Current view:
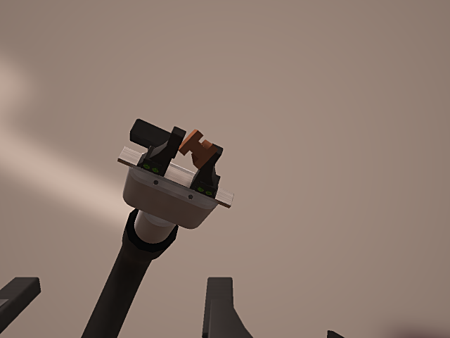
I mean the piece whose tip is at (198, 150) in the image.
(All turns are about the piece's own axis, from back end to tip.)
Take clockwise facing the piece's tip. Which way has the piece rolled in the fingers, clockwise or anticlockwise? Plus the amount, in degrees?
clockwise, 19°
